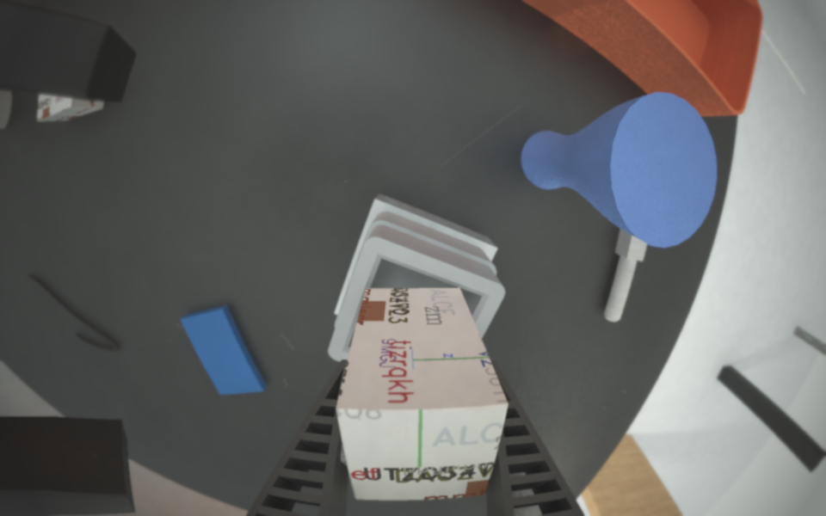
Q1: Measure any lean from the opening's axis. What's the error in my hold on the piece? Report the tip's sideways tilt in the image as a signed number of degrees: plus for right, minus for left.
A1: -2°
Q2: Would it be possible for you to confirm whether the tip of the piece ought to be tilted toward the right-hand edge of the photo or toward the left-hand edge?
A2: It ought to be tilted toward the right-hand edge.
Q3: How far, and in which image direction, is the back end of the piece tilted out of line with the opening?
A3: 2° to the right
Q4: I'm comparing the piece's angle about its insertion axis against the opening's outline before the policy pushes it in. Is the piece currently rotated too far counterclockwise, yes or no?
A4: Yes.
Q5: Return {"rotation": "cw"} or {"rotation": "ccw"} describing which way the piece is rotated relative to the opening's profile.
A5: {"rotation": "ccw"}
